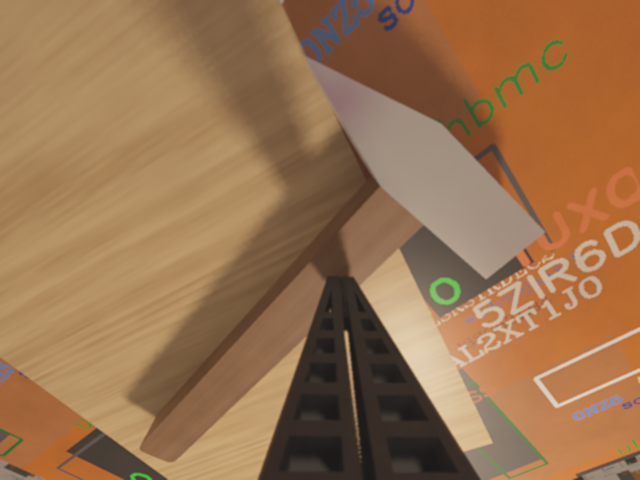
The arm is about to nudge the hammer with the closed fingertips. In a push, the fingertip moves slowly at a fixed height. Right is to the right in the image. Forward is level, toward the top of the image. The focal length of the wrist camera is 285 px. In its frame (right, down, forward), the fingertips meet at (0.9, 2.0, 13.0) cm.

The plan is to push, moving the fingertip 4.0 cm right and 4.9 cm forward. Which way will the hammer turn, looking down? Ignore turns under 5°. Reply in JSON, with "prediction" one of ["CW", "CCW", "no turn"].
{"prediction": "no turn"}
